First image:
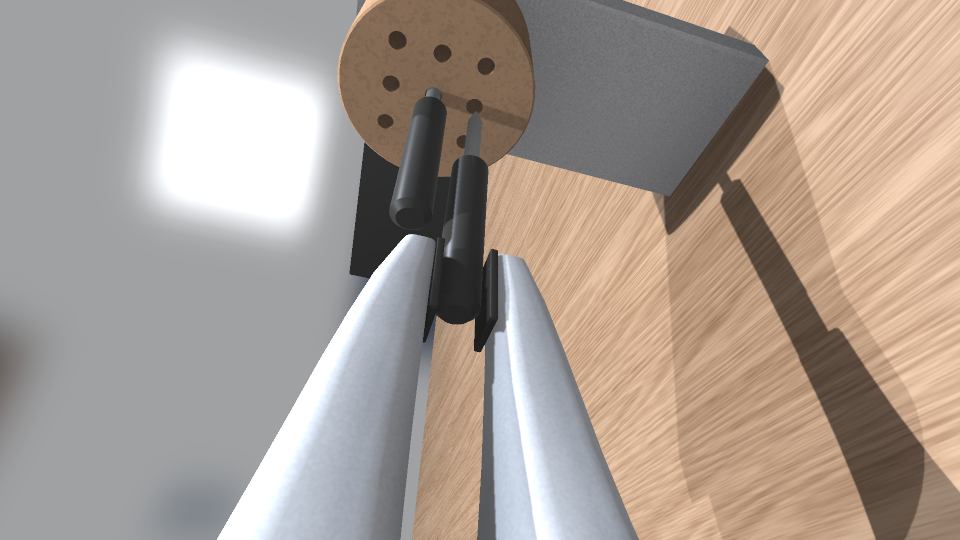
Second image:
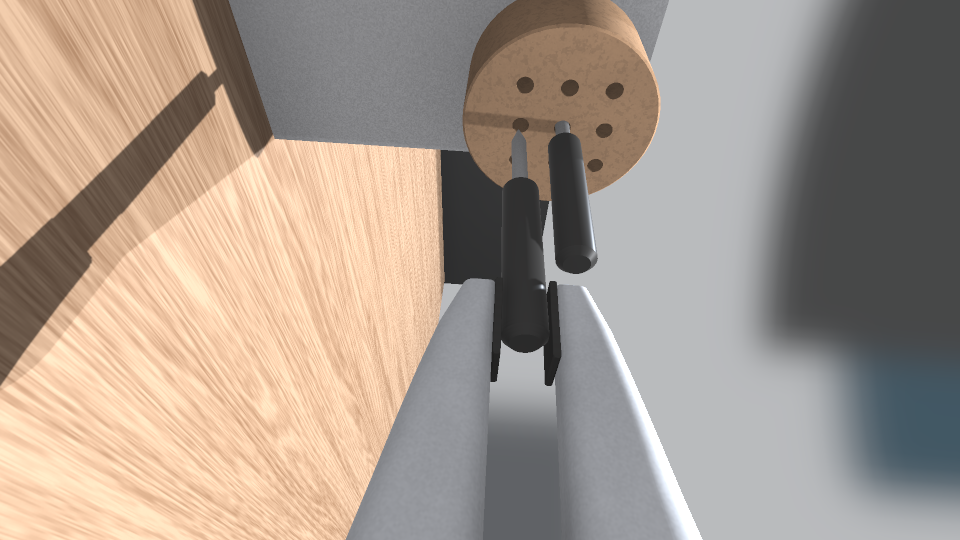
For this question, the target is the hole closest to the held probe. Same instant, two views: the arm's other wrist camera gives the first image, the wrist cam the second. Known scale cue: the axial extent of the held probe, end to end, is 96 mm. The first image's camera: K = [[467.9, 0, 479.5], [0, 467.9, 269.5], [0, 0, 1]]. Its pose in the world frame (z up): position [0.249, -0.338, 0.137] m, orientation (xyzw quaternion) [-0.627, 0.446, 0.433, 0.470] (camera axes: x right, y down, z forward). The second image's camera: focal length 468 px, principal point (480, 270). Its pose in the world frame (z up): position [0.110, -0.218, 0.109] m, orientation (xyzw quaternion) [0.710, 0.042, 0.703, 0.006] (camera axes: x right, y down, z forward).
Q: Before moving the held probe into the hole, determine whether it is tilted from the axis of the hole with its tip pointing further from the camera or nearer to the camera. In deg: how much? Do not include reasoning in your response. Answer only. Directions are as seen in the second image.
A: 1 deg further
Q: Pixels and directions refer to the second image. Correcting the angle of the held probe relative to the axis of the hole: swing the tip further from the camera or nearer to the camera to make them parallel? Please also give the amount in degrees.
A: 1 deg nearer
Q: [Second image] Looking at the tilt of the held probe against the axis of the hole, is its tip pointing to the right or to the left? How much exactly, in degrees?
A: 1 deg left
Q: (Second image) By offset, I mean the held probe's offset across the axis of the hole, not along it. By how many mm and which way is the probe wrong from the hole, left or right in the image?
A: 0.8 mm left
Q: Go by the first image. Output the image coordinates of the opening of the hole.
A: (474, 106)
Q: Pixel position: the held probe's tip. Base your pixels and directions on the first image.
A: (476, 112)
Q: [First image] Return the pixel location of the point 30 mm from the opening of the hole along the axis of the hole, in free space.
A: (471, 150)
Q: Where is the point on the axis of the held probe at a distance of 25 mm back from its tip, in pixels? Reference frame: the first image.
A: (472, 149)
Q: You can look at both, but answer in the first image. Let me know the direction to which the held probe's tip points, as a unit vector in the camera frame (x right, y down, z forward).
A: [0.05, -0.74, 0.68]
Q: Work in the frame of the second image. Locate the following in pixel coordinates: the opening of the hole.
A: (520, 125)
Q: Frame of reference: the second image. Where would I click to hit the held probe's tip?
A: (518, 130)
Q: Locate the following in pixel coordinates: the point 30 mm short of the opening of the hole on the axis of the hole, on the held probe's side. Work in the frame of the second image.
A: (520, 172)
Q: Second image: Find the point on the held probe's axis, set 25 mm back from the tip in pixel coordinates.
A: (519, 169)
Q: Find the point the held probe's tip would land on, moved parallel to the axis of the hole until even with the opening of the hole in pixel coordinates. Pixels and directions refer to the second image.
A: (518, 125)
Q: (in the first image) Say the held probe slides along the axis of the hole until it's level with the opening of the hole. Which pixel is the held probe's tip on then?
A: (476, 107)
